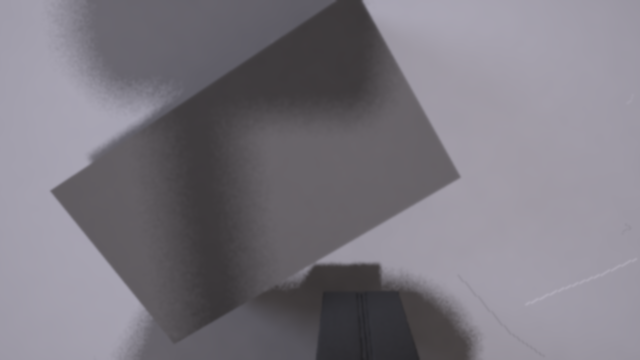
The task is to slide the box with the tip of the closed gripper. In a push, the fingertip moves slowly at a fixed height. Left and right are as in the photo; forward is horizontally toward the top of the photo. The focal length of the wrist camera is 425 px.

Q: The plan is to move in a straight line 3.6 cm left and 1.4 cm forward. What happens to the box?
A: It slides, and turns clockwise by about 25° (seen from above).

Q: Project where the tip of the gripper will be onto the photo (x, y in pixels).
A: [205, 256]

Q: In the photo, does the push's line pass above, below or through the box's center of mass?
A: Below it
